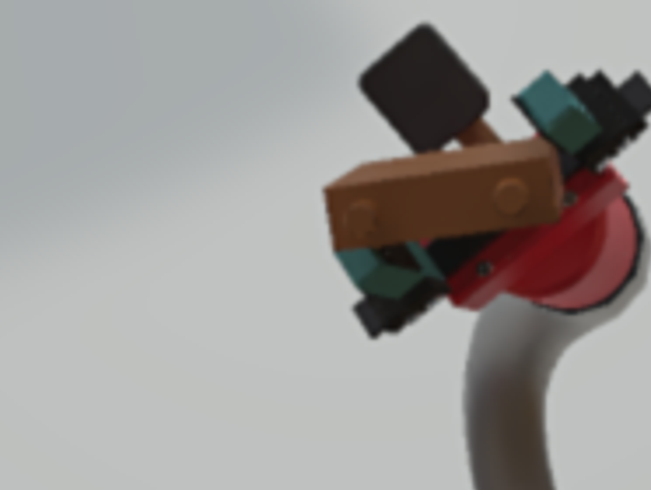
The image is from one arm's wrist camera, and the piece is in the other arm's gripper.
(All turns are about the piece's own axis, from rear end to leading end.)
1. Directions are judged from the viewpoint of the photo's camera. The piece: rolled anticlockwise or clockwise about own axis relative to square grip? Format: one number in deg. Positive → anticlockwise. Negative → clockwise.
-31
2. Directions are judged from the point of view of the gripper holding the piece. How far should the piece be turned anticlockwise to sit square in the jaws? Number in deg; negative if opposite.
-31
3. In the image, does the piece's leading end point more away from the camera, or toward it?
Toward
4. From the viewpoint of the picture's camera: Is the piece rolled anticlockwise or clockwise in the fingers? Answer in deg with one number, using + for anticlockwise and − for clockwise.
-31
